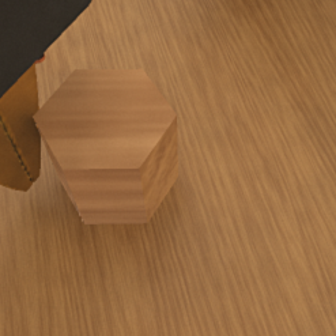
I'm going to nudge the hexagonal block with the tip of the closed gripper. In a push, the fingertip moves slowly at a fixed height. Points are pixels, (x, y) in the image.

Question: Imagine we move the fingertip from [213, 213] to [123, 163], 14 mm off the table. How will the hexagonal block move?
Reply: It slides along with almost no turn.
